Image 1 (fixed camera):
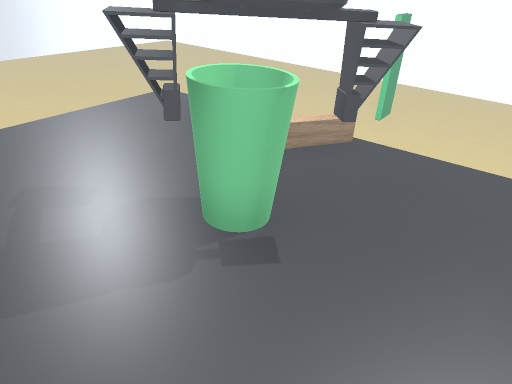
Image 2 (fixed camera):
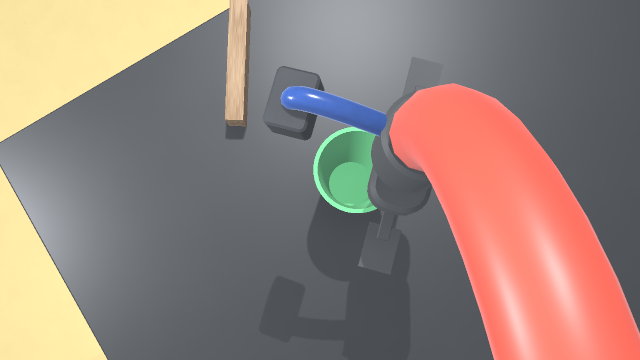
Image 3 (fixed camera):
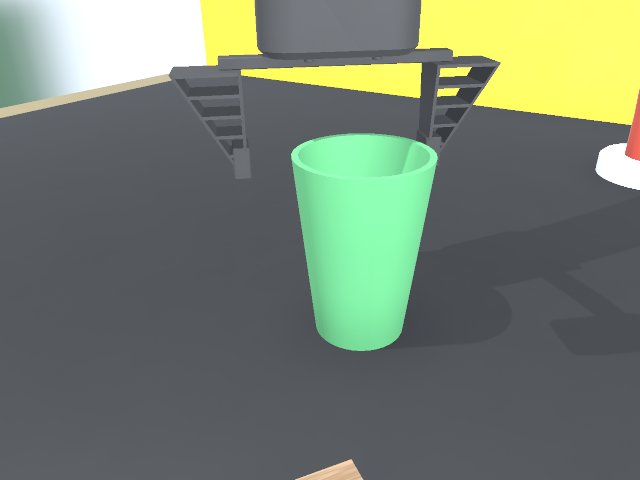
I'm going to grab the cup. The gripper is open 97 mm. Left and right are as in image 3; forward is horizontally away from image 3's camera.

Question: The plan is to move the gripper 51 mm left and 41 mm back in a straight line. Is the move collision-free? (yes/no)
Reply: no
